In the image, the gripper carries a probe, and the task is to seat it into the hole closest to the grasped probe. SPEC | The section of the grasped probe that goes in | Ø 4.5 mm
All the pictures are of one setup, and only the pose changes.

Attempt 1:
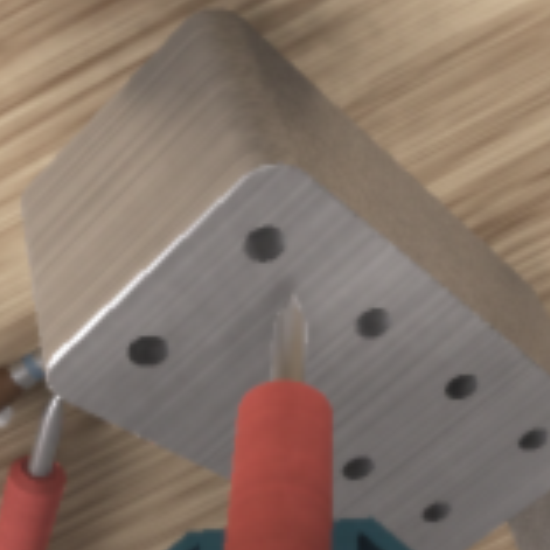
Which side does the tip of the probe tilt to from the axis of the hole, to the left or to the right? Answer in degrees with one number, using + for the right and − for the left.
14
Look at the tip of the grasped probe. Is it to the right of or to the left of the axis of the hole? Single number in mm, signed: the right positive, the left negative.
1.2
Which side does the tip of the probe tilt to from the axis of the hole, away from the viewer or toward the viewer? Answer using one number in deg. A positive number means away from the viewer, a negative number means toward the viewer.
8
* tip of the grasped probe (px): [292, 295]

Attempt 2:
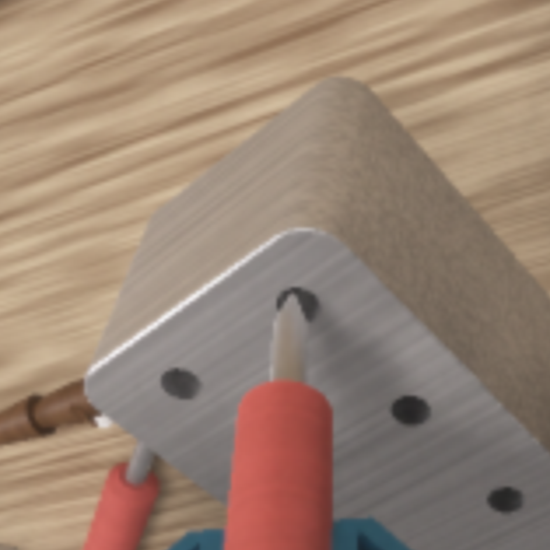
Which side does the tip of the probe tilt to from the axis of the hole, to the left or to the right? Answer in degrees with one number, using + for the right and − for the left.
-6
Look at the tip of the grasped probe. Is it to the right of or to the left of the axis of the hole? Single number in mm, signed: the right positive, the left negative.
-1.1
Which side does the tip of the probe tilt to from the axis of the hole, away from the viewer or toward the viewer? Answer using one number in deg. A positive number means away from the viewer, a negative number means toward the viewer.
2
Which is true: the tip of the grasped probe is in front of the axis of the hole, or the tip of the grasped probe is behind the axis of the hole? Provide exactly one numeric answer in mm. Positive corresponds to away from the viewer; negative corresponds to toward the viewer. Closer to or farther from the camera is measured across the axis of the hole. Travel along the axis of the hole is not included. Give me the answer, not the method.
-4.0
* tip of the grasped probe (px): [292, 295]

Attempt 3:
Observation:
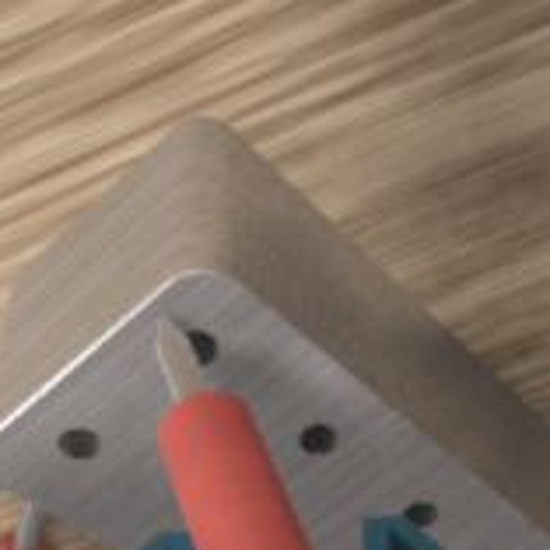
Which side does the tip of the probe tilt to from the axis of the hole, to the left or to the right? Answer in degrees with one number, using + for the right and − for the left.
-14
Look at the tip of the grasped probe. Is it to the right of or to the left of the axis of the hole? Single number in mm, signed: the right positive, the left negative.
-4.7
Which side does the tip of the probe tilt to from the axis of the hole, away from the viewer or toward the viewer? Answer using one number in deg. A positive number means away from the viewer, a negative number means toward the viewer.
4
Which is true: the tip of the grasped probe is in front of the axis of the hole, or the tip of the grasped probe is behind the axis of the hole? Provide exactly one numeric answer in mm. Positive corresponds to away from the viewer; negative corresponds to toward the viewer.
-5.1
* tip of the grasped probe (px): [162, 317]
